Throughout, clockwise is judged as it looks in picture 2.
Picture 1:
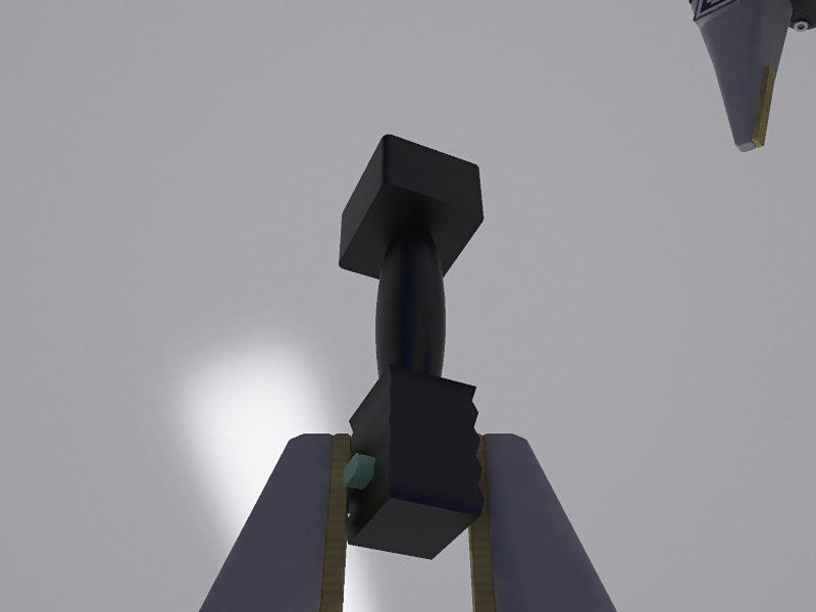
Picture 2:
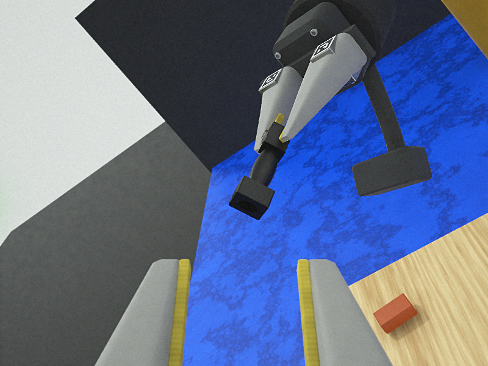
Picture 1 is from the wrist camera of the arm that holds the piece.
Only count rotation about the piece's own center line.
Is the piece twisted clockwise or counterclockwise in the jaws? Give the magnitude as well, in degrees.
counterclockwise, 24.0 deg
